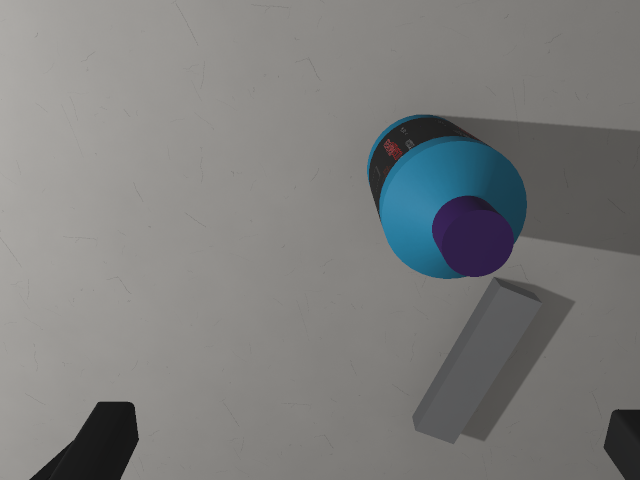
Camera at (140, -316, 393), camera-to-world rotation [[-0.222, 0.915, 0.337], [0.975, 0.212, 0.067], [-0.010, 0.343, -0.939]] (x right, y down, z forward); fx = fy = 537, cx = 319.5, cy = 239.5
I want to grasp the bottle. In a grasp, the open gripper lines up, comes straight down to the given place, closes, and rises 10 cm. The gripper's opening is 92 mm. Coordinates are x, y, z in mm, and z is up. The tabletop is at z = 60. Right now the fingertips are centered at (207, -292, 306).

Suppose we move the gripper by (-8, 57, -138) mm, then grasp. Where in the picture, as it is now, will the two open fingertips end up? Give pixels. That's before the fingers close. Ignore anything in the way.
(371, 224) and (580, 226)

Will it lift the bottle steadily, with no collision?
Yes.

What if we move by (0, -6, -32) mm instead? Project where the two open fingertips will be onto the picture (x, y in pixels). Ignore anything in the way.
(154, 331) and (519, 337)

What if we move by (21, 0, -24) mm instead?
(159, 426) and (526, 432)
